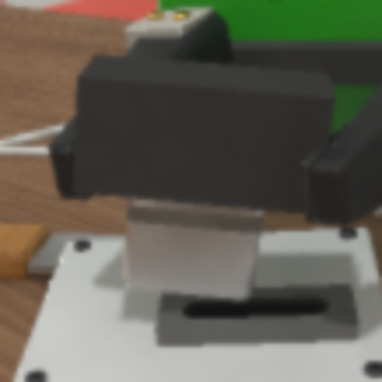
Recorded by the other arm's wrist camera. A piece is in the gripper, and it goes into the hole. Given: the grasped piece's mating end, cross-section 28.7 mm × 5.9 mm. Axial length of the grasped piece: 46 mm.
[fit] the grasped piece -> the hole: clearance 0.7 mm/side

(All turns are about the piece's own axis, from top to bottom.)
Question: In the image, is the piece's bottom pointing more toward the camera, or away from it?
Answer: away
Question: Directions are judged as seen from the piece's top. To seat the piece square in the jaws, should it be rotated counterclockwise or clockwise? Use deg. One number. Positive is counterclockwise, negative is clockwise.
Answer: -28.1
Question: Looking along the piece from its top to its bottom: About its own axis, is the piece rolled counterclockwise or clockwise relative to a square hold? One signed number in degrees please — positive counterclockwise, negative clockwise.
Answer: 28.1
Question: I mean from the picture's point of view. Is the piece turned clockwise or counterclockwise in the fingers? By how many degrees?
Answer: counterclockwise, 28.1 deg
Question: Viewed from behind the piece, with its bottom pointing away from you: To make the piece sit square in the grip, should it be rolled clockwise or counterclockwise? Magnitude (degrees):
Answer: clockwise, 28.1 deg
